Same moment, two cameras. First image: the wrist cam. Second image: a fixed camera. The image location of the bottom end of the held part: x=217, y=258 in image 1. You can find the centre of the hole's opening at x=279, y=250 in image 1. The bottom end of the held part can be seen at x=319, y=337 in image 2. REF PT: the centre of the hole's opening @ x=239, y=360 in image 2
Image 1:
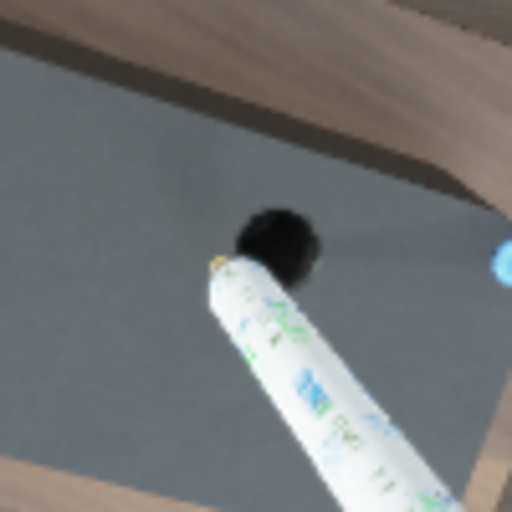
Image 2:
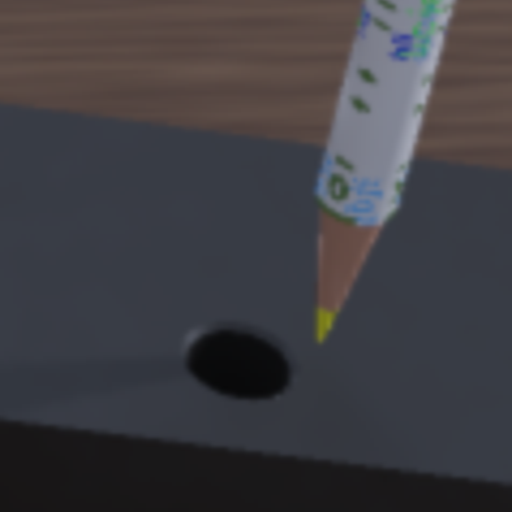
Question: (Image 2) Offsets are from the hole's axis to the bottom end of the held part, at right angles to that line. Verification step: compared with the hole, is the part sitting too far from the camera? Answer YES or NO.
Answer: YES

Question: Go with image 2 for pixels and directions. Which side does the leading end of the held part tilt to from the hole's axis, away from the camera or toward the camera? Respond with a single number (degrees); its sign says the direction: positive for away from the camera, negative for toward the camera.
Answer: 1
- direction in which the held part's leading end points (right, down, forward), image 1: [-0.27, -0.42, 0.86]
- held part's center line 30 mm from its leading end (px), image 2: x=382, y=100
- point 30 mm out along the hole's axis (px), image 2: x=308, y=122
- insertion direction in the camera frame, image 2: [-0.13, 0.67, 0.73]
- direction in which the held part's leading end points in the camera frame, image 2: [-0.09, 0.66, 0.74]
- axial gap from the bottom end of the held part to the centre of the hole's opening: 1.7 mm
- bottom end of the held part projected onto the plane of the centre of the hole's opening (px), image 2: x=315, y=350
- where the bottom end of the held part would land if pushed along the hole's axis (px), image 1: x=215, y=255
